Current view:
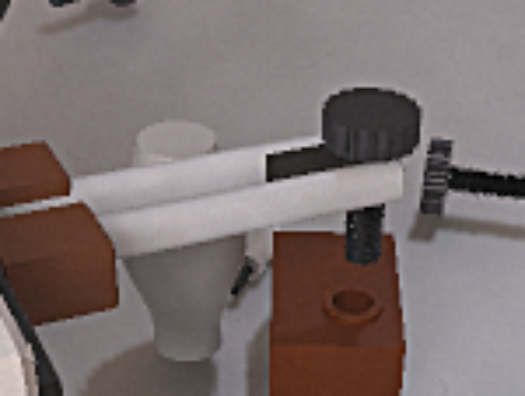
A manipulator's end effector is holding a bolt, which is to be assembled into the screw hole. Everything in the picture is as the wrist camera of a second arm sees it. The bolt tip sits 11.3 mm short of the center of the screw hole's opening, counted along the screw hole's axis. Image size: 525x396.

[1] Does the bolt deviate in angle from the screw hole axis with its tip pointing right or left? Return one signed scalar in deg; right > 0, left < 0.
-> 0.0

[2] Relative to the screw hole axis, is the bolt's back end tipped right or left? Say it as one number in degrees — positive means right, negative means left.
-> 0.0

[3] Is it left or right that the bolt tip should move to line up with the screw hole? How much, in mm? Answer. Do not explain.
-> Left, 1.7 mm

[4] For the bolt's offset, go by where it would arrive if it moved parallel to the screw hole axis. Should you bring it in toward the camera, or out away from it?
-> In toward the camera

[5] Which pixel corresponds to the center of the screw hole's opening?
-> (352, 301)

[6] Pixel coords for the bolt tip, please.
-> (362, 256)

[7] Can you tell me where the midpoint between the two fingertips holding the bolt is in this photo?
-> (383, 161)

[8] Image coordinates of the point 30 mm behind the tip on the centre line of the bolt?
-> (369, 147)

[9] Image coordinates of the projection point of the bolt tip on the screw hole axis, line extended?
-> (355, 264)

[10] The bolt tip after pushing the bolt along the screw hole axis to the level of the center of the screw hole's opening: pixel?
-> (359, 293)
